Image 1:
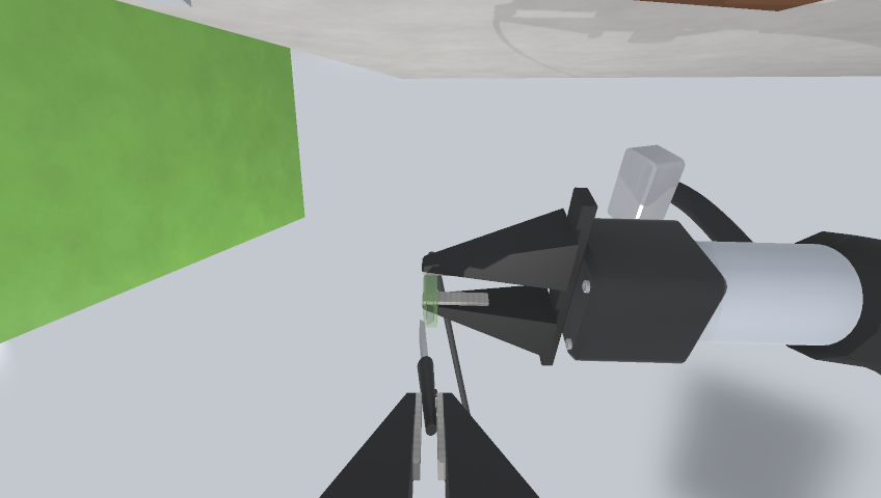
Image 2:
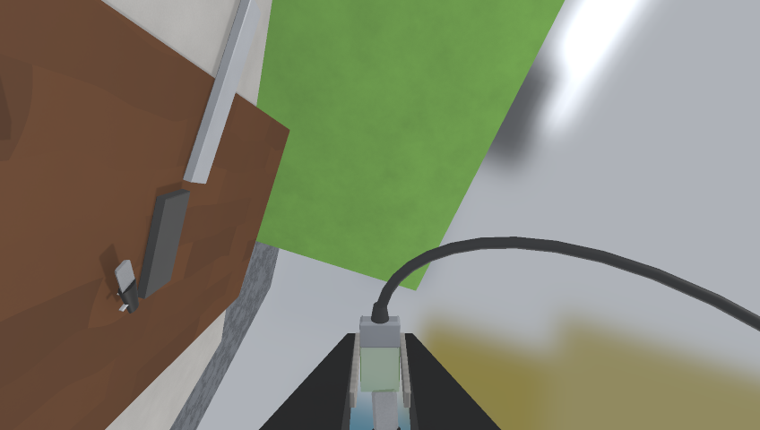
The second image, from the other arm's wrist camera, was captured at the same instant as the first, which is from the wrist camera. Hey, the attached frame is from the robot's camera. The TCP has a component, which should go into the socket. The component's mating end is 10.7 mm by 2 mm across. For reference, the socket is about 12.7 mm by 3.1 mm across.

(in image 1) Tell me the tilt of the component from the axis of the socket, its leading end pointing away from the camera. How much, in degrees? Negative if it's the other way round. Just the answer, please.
-3

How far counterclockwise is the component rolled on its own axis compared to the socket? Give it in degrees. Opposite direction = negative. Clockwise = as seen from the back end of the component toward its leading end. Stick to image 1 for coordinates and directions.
-2

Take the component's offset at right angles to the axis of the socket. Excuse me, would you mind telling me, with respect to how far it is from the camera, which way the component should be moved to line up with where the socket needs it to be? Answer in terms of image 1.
Nearer the camera

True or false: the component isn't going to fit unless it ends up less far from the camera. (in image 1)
True

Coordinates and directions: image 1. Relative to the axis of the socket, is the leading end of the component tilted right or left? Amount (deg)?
left, 5°

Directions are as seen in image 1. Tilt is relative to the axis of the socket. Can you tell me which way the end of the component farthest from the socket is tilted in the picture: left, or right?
Right
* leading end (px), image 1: (421, 327)
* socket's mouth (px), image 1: (430, 314)
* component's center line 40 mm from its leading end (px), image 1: (430, 420)
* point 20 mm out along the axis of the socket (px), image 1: (430, 352)
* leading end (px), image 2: (384, 390)
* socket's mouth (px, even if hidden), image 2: (379, 386)
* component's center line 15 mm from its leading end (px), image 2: (385, 422)
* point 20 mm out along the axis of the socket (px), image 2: (379, 426)
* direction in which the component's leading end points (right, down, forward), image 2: [-0.05, -0.98, -0.17]
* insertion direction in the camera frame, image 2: [0.00, -0.96, -0.26]
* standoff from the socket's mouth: 5.3 mm
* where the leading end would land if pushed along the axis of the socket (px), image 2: (384, 380)
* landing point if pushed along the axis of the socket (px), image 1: (421, 317)

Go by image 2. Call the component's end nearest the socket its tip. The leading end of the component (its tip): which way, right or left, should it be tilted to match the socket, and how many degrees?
Right, 3°

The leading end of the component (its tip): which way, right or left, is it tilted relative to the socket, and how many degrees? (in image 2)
Left, 3°
